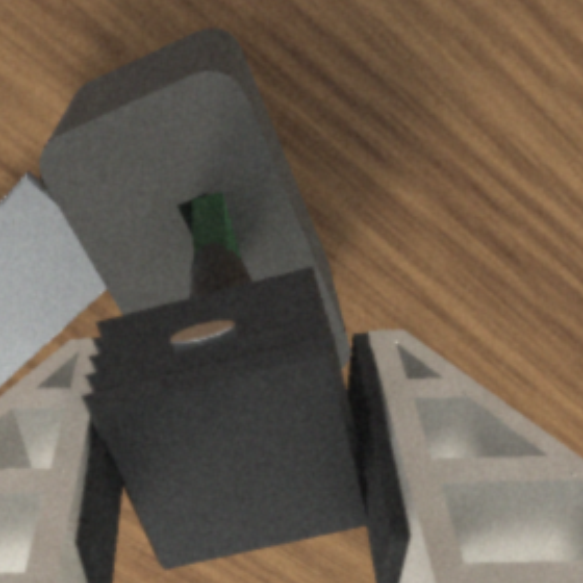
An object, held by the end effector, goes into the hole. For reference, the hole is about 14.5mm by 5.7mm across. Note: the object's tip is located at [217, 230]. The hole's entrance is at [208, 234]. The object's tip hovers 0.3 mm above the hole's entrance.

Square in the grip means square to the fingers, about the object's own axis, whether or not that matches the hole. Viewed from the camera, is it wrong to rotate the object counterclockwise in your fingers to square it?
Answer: Yes

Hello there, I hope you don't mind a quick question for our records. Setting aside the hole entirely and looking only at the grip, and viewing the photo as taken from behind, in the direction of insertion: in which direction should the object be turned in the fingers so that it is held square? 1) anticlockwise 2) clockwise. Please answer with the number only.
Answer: 2

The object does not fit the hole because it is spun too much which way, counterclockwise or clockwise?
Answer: clockwise

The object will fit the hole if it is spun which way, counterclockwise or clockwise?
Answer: counterclockwise

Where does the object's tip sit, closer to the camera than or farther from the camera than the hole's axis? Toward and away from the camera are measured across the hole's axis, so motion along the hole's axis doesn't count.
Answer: closer

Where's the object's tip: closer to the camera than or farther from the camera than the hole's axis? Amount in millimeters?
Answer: closer, 1 mm

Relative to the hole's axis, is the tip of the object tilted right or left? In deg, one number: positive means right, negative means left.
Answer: -2
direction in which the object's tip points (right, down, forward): [-0.04, -0.53, 0.85]
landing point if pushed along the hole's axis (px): [218, 230]
